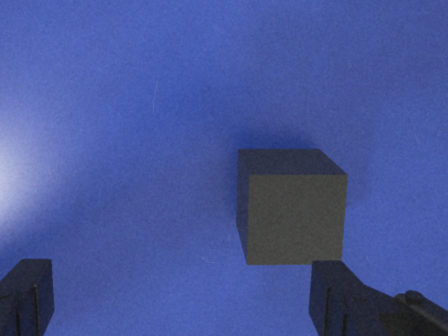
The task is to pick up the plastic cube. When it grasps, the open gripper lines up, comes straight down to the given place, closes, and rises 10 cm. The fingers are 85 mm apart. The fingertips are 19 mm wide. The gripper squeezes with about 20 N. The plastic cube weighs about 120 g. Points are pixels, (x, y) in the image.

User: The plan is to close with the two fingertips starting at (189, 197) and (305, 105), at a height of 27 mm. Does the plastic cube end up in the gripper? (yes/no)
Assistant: no
